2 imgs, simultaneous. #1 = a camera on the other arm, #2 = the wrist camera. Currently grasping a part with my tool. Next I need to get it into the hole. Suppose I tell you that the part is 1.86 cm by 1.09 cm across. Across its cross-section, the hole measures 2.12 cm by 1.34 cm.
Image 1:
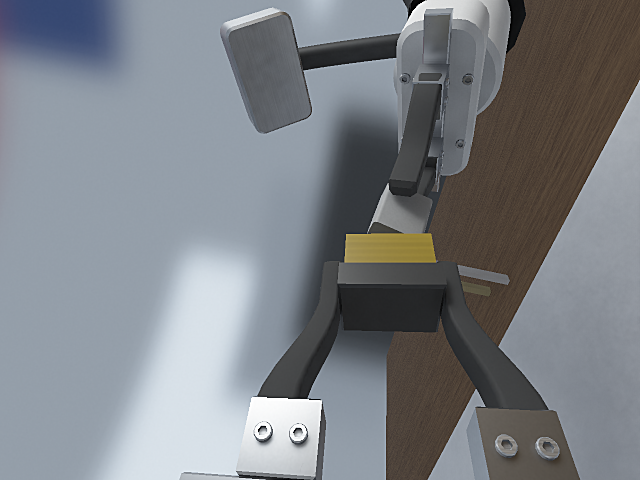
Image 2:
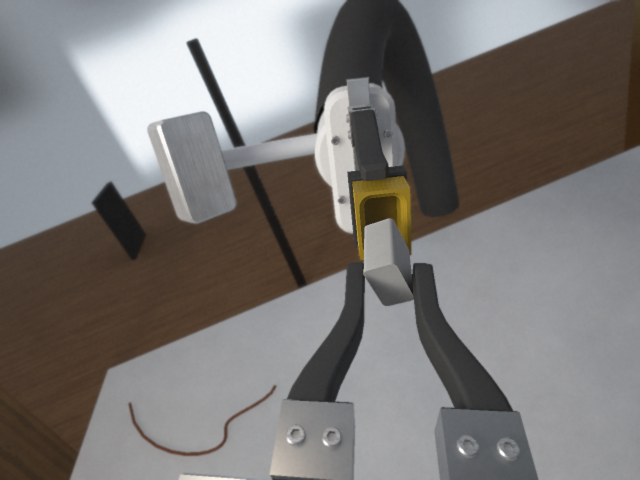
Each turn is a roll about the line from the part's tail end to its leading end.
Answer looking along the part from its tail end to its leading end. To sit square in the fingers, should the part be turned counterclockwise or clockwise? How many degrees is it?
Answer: clockwise, 22.8°

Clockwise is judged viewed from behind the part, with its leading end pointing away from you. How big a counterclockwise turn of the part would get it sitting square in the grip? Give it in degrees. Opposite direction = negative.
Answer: -22.8

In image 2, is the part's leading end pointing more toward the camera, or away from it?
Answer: away

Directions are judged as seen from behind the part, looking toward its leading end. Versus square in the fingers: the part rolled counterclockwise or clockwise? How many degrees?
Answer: counterclockwise, 22.8°

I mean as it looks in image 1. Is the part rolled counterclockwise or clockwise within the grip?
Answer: clockwise
